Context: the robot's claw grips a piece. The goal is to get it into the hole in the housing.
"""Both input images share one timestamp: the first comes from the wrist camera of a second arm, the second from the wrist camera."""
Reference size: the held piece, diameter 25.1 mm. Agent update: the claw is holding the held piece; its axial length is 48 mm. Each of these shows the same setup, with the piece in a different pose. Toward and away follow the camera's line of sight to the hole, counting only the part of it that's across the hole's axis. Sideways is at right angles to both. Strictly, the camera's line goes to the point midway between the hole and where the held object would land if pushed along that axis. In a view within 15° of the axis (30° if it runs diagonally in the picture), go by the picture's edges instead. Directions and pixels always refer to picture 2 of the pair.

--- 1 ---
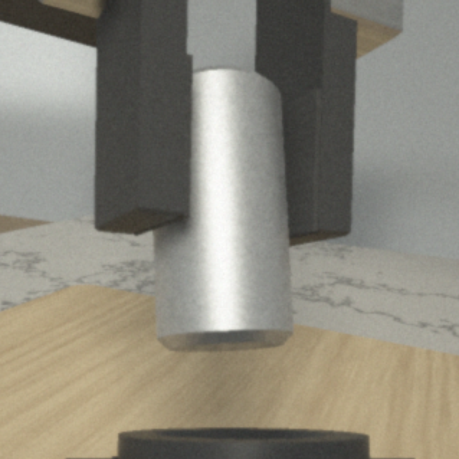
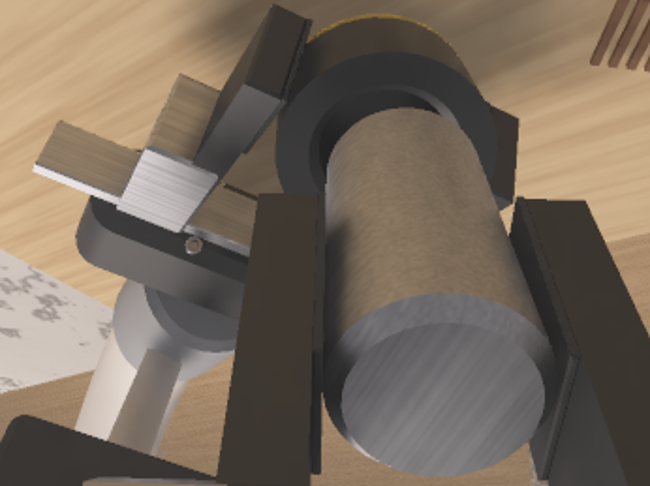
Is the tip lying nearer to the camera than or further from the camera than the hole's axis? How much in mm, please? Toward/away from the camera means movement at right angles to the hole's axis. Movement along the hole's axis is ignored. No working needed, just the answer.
Nearer, 5.1 mm
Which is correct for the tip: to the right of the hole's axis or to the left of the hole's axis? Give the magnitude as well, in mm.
Right, 2.0 mm
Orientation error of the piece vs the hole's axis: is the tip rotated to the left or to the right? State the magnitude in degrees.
Right, 2.4°
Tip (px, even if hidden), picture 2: [401, 171]
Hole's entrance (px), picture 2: [386, 155]
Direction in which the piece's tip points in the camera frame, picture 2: [0.02, -0.36, 0.93]
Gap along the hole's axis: 15.3 mm

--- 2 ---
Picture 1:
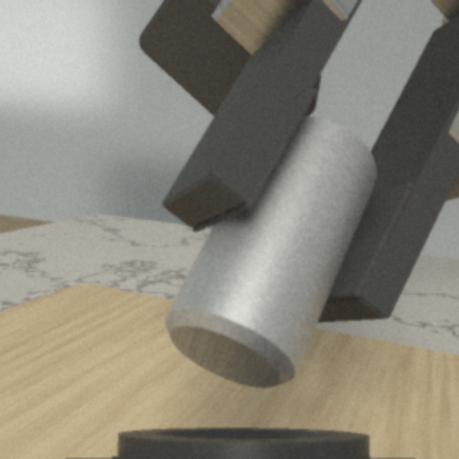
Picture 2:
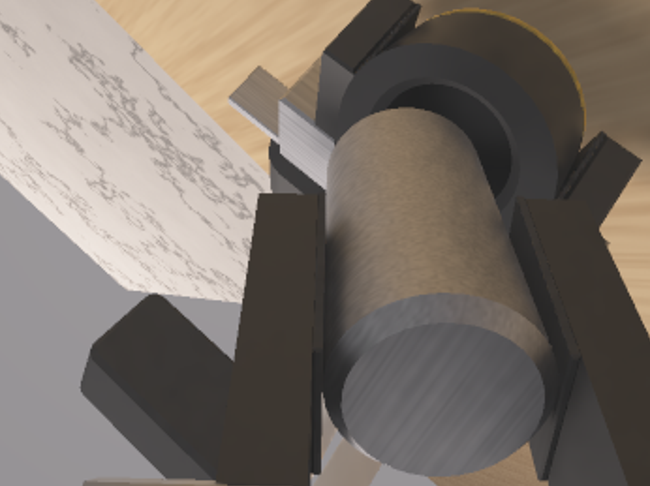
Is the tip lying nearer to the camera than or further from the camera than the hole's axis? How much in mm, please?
Nearer, 1.3 mm
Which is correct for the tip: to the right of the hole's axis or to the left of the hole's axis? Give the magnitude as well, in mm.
Left, 2.6 mm
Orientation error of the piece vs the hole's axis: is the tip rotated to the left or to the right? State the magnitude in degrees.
Left, 23.9°
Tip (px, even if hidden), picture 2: [401, 171]
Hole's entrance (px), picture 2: [438, 153]
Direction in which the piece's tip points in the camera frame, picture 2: [0.02, -0.36, 0.93]
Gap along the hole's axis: 13.0 mm

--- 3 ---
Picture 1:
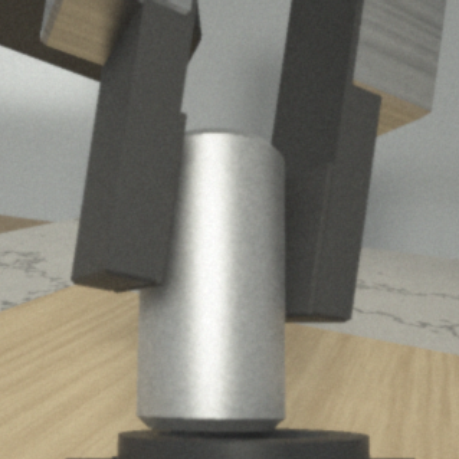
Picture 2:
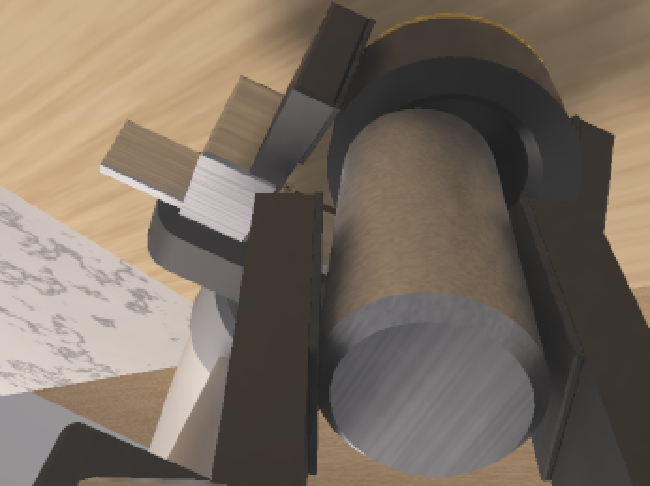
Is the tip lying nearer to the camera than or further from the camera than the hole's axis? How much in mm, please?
Nearer, 1.2 mm
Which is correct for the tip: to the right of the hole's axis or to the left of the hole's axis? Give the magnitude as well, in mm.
Left, 5.4 mm
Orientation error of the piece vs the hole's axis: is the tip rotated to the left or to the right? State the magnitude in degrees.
Left, 1.1°
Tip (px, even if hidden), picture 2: [418, 171]
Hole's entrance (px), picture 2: [451, 174]
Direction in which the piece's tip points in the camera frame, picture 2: [0.10, -0.36, 0.93]
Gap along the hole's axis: 0.9 mm
